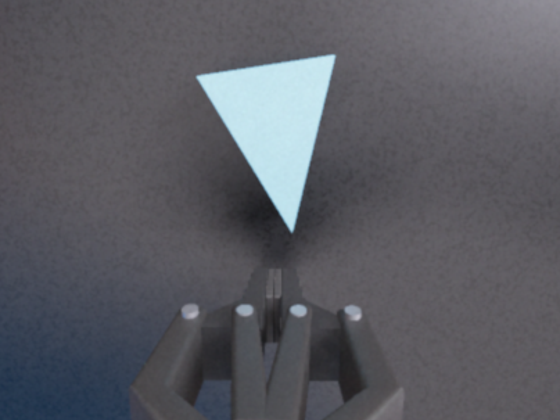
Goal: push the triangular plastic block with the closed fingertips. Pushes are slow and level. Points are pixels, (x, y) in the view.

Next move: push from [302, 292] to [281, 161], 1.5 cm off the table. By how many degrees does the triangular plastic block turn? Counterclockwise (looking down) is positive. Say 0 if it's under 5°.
0

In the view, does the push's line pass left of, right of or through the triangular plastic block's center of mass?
Through it

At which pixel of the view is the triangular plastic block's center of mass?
[276, 120]
